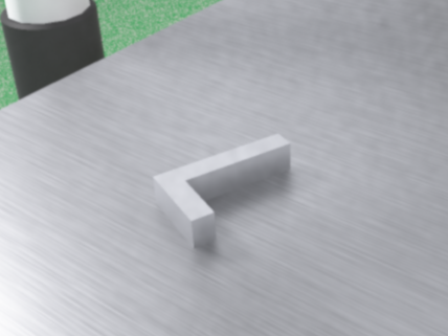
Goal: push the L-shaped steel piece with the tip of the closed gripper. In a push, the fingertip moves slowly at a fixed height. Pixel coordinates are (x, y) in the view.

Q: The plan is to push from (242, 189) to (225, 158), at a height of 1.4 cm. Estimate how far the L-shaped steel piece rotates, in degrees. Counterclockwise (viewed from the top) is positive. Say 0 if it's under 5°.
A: 23
